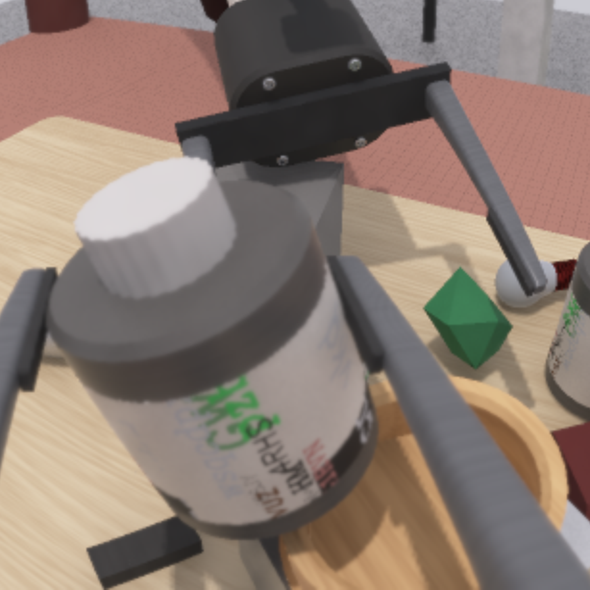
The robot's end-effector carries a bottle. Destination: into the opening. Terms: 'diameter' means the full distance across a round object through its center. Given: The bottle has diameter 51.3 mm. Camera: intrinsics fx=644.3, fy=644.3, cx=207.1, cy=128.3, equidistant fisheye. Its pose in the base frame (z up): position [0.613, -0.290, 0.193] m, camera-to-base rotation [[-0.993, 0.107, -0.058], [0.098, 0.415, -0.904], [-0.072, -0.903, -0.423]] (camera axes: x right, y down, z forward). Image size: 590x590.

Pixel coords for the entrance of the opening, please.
[423, 486]

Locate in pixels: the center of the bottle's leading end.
[268, 448]

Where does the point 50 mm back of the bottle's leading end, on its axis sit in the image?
[183, 282]

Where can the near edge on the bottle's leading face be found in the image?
[266, 535]

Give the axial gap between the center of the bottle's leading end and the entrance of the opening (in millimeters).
7 mm

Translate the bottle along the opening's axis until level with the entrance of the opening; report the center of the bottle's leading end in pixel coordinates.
[272, 463]

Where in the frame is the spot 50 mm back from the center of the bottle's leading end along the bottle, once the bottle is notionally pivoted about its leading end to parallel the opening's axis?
[224, 294]

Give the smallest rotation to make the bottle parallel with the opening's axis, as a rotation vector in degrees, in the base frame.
[-8, -8, 1]

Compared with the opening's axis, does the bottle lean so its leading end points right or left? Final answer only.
Right

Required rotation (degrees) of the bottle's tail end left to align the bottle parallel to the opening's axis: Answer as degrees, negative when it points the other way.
-9

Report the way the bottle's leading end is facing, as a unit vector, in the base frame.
[-0.28, 0.09, -0.96]

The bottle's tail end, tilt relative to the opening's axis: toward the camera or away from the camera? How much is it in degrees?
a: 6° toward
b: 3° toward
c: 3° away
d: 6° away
d

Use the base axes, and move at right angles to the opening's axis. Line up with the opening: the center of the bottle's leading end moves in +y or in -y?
+y

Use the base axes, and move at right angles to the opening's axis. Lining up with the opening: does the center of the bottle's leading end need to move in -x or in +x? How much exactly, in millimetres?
-x, 31 mm

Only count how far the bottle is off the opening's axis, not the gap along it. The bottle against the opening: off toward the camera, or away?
away

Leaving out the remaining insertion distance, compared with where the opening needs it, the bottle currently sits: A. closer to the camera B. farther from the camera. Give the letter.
B

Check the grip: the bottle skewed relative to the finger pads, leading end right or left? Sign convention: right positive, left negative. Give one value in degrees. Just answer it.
21
